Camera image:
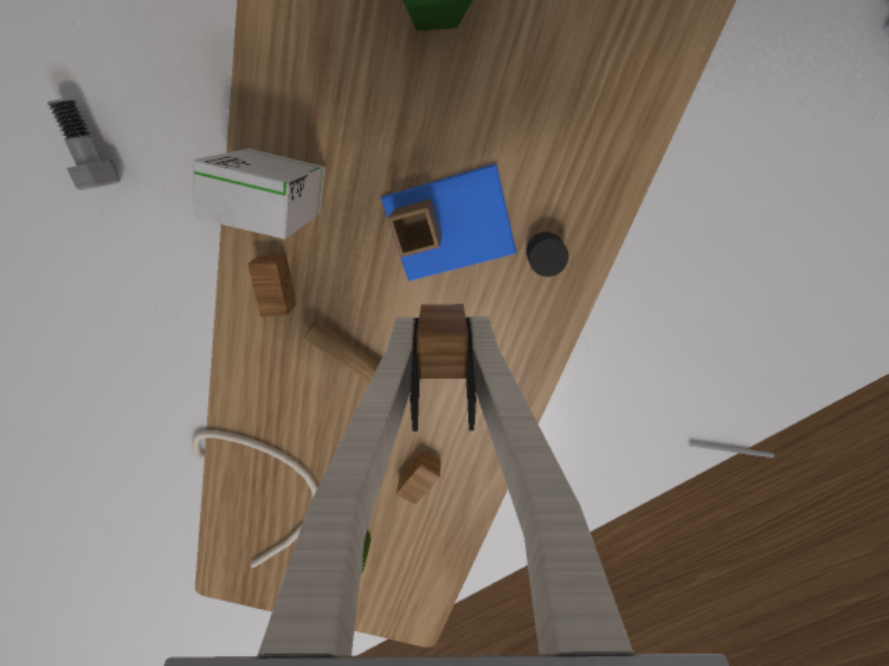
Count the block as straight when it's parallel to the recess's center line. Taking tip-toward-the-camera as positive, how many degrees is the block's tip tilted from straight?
-6 degrees
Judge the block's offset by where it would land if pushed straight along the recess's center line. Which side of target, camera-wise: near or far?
Far.
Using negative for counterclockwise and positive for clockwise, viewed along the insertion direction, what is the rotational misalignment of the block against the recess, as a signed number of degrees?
+15°
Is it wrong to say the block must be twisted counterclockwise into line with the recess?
No
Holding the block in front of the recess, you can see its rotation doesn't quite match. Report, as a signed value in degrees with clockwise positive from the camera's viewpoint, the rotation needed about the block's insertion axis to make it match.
-15 degrees
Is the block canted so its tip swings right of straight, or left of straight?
Left
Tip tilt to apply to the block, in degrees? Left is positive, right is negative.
-2°
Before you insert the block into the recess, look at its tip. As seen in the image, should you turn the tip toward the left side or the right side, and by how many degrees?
The right side, 2 degrees
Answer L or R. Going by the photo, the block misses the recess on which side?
R
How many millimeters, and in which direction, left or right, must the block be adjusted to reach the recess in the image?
21.4 mm, left
